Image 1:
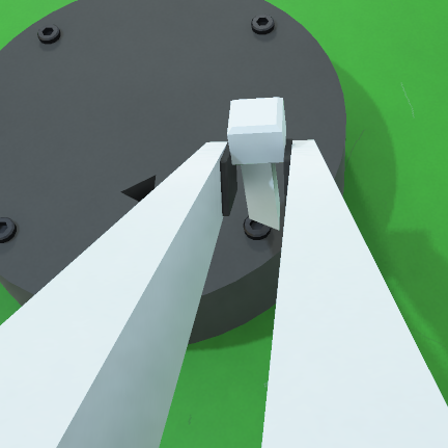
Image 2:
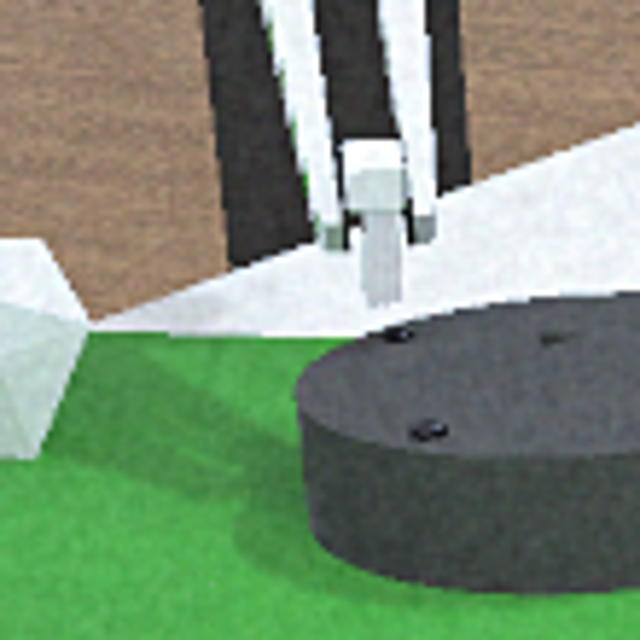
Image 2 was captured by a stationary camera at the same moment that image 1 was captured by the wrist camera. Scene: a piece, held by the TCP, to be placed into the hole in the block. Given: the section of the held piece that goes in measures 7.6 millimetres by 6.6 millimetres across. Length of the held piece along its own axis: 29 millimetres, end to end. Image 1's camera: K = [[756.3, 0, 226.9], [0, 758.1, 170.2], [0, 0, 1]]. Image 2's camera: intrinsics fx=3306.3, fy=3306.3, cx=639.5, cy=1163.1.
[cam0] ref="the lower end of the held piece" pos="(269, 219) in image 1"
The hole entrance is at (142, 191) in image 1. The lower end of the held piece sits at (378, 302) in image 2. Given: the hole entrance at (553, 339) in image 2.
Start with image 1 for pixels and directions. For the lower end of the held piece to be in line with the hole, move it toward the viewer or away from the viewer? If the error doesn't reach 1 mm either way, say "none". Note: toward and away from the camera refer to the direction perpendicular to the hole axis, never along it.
Away
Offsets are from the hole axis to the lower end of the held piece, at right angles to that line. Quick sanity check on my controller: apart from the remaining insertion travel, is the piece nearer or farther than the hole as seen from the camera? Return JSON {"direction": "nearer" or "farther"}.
{"direction": "nearer"}
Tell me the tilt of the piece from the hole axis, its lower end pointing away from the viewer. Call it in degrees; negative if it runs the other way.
-14
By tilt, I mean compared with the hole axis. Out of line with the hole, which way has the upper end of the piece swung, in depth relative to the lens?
Away from the lens
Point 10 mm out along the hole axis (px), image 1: (133, 168)
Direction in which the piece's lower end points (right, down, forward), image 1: [0.13, 0.73, 0.67]
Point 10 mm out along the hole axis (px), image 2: (550, 284)
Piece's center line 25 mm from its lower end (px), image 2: (373, 174)
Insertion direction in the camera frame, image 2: [0.05, 0.87, 0.49]
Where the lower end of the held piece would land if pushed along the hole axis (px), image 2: (381, 337)
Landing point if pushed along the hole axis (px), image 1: (271, 233)
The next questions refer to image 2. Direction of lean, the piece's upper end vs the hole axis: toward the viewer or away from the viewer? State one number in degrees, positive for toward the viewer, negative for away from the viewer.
+14
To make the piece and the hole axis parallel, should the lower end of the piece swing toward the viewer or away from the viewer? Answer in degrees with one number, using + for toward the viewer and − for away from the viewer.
+14
